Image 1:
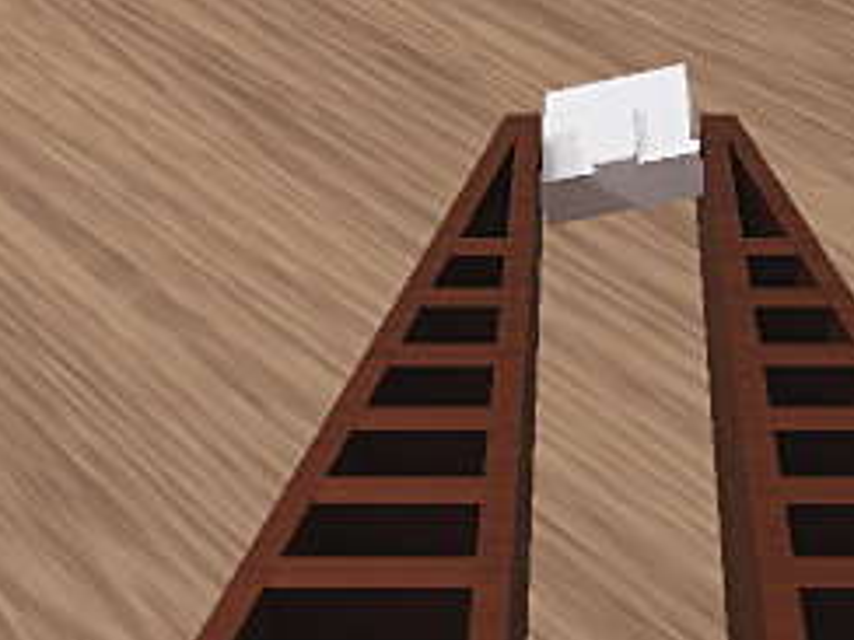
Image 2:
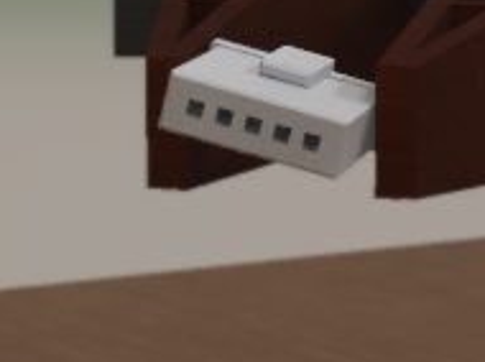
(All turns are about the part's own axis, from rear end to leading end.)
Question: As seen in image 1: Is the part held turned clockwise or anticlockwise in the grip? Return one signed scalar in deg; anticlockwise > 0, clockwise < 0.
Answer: 14
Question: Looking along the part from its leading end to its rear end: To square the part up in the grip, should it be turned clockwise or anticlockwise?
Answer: anticlockwise
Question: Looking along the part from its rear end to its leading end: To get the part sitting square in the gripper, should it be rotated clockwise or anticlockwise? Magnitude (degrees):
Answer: 14° clockwise
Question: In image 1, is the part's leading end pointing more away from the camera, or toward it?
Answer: away
